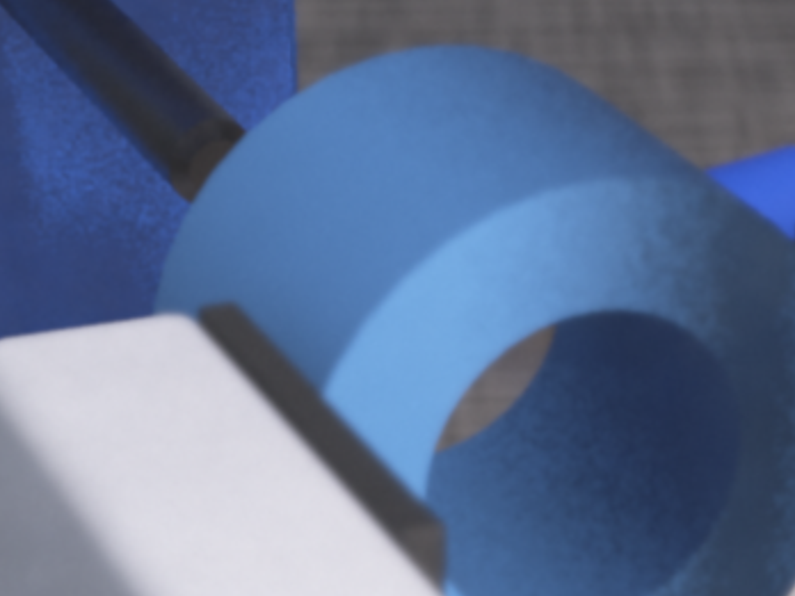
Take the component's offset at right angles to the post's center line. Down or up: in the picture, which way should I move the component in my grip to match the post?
down

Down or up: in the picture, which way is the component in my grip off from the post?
up
